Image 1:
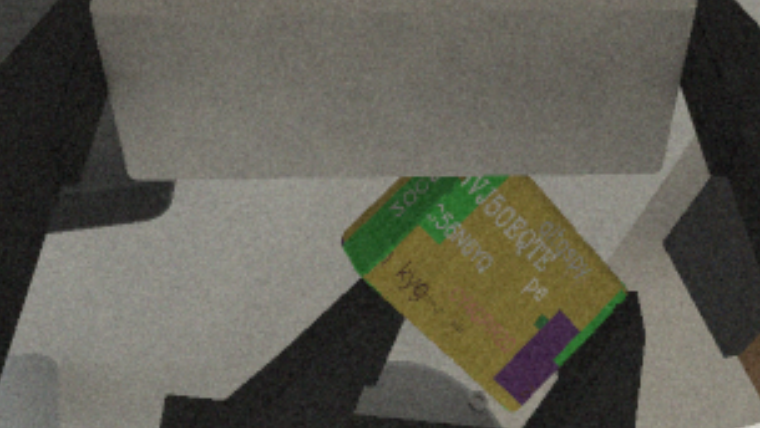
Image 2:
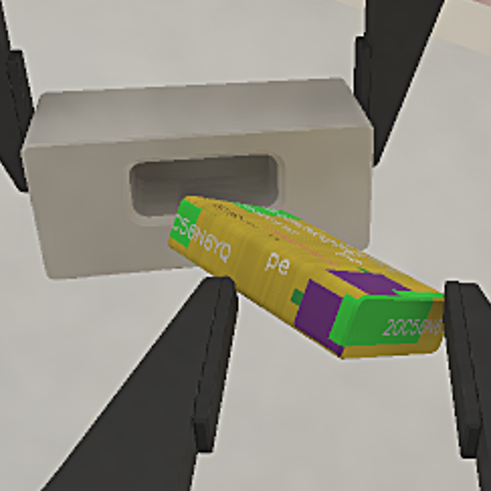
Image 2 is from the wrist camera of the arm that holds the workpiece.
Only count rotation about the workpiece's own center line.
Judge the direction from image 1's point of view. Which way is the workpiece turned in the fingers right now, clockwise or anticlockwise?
anticlockwise
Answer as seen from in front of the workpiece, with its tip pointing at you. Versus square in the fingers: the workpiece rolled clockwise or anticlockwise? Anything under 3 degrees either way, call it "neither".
anticlockwise
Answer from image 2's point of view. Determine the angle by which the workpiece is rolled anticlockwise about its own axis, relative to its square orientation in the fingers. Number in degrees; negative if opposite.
-27
